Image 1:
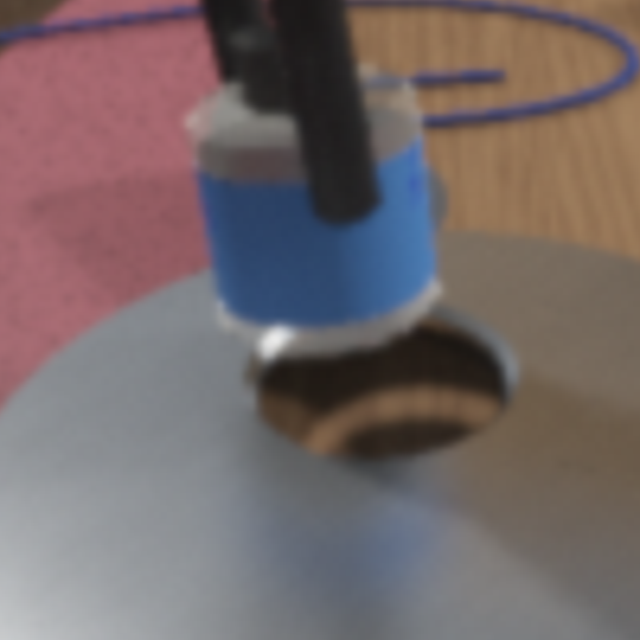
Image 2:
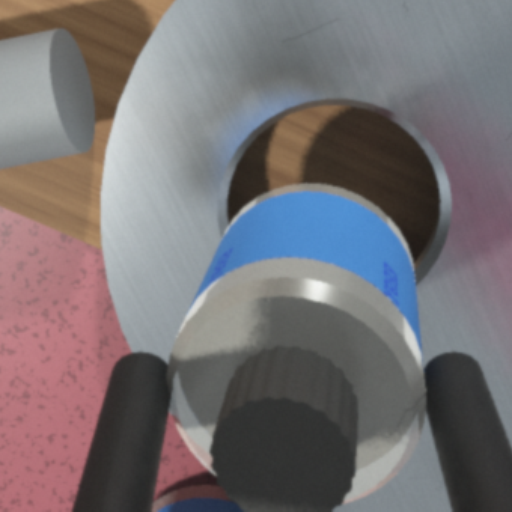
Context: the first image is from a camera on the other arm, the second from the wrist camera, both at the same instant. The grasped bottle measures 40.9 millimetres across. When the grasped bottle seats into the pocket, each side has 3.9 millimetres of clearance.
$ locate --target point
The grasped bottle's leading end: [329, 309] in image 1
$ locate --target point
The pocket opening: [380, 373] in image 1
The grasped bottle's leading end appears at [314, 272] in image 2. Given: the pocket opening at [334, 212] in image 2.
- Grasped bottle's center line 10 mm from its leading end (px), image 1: [323, 260]
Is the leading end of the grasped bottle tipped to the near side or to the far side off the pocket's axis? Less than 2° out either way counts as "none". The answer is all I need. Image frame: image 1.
Near side
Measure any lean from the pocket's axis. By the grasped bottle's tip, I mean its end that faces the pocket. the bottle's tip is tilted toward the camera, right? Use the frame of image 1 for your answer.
yes
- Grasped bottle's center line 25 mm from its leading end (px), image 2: [302, 341]
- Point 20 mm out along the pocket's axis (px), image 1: [375, 284]
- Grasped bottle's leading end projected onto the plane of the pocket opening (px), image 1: [334, 368]
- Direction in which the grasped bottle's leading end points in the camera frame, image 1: [0.16, 0.85, 0.50]
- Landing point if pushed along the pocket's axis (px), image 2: [311, 243]
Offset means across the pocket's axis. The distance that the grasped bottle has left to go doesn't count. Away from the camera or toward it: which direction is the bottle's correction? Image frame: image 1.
Toward the camera.
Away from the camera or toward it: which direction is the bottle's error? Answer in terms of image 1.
Away from the camera.
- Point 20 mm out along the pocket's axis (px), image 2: [342, 252]
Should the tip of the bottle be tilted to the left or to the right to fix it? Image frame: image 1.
The tip should be tilted to the left.
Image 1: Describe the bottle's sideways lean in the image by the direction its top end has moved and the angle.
Left, 3°
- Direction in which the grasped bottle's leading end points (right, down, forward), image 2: [0.14, -0.21, 0.97]
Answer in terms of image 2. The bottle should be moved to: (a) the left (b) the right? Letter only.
b
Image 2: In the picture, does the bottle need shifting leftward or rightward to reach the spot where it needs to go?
It needs shifting rightward.
